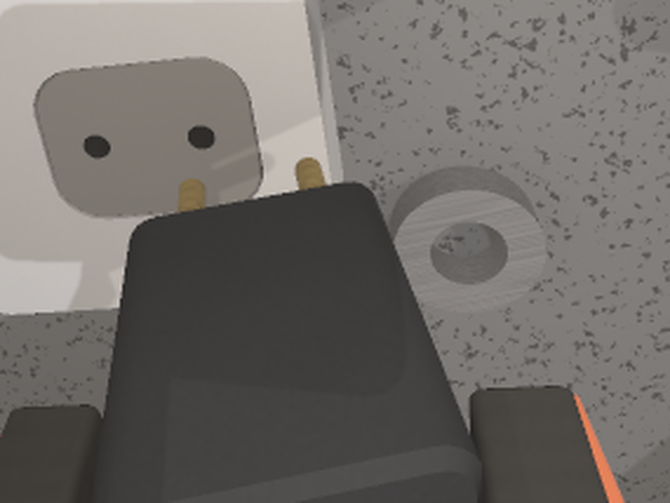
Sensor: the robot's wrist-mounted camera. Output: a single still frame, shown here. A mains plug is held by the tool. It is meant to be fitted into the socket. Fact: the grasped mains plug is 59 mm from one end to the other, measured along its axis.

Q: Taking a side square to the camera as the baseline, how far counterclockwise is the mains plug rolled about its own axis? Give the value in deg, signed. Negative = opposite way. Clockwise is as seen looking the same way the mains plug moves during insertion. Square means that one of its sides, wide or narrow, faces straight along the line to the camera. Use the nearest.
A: +3
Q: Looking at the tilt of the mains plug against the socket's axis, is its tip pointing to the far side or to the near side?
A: Far side
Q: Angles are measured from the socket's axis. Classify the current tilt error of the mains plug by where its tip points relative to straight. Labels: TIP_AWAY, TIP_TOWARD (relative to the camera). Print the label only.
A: TIP_AWAY
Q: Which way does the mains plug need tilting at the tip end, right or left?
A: Right
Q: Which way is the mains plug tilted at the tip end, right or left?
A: Left
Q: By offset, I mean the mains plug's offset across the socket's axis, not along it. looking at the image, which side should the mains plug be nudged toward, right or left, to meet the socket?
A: left
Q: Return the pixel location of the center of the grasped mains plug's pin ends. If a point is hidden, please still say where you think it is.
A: [250, 178]
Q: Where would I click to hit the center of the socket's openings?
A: [148, 142]
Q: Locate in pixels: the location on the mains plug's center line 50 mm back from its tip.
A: [284, 465]
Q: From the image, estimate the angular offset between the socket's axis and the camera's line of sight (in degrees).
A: 37 degrees
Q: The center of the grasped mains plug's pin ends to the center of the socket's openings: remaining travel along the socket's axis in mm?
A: 9 mm
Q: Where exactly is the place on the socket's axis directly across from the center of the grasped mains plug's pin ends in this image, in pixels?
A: [136, 172]
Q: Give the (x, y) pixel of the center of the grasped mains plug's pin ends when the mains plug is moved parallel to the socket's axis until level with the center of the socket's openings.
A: [255, 147]
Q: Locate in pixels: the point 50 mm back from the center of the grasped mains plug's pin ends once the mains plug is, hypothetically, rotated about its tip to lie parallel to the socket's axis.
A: [193, 497]
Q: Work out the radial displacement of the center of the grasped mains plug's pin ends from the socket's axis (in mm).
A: 19 mm
